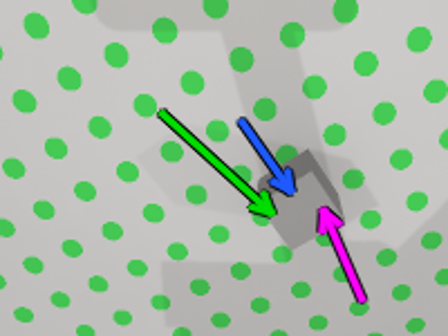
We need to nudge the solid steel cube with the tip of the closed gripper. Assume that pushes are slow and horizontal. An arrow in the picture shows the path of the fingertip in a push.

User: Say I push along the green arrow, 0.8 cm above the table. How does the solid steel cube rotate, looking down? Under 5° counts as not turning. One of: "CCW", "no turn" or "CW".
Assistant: CCW
